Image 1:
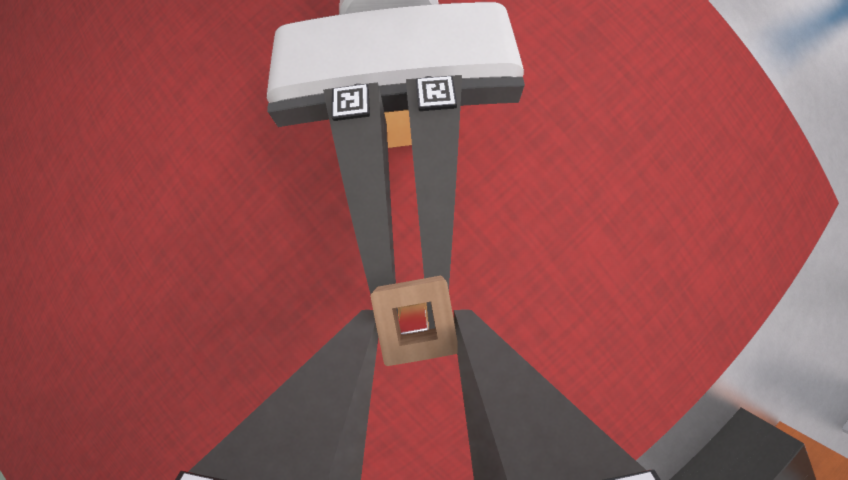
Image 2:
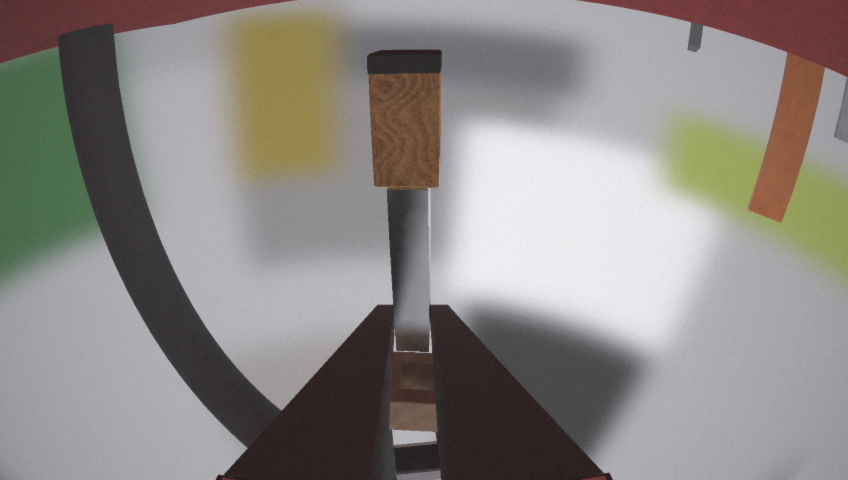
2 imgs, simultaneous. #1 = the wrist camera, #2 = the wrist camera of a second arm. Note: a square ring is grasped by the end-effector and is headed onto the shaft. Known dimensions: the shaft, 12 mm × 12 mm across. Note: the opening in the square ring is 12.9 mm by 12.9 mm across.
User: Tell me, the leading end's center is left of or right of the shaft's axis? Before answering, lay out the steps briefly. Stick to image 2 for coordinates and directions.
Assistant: Leading end at (418, 376), shaft at (413, 343)
Gap along the axis ≈ 3.7 mm
Pushed straight on, it lands at (418, 369)
Its miss has a component of 3.8 px right
Scale that way ≈ 2.72 px/mm
Offset = 3.8 / 2.72 = 1.4 mm
Answer: right

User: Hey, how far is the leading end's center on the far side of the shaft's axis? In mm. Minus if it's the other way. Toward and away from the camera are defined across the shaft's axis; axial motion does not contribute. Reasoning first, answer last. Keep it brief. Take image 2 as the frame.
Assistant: Image 2: leading end at (418, 376), shaft at (413, 343)
Image 1: leading end at (415, 314), shaft at (414, 347)
Let g be the gap along the axis, d the offset away from image 2's camera, and s the offset to the right in image 2
s ≈ 1.4 mm
In image 2 it looks 12.0 mm out along the axis: 0.72 g - 0.7 d = 12.0
In image 1 it looks -12.0 mm out along the axis: 0.25 g + 0.96 d - 0.1 s = -12.0
Solving: g = 3.7 mm, d = -13.3 mm
Answer: -13.3

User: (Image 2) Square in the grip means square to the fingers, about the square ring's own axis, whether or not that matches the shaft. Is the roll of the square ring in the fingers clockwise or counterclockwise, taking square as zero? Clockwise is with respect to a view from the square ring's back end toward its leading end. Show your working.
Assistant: Across its leading end, its midline runs from (384, 374) to (453, 377)
Square in the fingers, that would run from (384, 378) to (452, 372)
So it's rolled about 10° counterclockwise
Answer: counterclockwise

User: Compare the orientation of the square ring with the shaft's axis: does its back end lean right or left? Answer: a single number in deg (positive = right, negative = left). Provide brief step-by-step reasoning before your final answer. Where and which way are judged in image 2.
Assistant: Leading end at (418, 376)
10 mm back along its center line: (419, 393)
If it were straight, that would be at (418, 393)
The difference has a component of 0.0 px right
At about 2.64 px/mm, that's 0.0 / 2.64 = 0.0 mm
Its back end leans asin(0.0 / 10) = 0° that way
Answer: 0
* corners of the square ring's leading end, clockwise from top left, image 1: (375, 287), (442, 275), (454, 340), (388, 352)
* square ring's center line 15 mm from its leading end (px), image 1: (415, 322)
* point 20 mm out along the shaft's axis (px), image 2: (414, 377)
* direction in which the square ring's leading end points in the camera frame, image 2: [-0.01, -0.87, -0.49]
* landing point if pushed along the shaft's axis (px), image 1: (415, 312)
